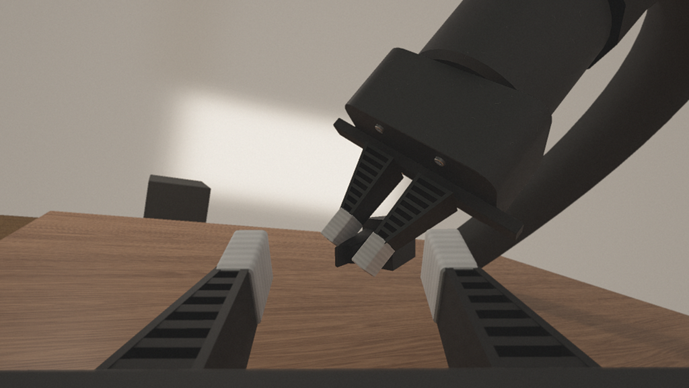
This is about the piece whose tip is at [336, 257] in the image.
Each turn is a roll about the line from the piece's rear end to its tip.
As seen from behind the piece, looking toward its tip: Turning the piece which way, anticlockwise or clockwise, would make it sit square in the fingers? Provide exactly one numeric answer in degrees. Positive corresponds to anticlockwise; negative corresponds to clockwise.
29

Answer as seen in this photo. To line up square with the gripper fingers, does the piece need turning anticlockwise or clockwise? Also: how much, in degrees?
clockwise, 29°
